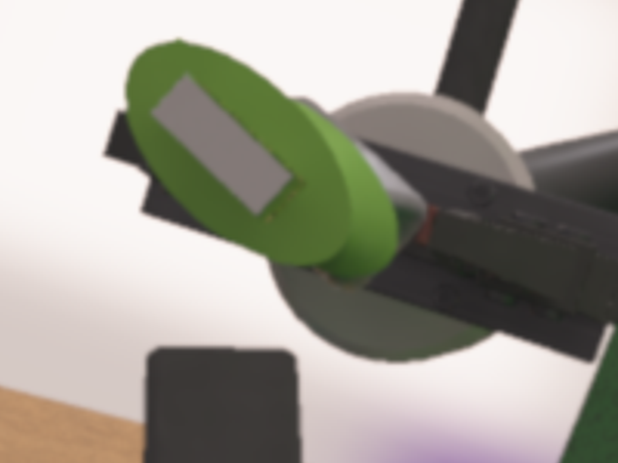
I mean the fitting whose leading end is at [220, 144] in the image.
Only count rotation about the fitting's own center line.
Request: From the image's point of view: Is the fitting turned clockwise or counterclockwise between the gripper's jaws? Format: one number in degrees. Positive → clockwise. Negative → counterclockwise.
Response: +25.2
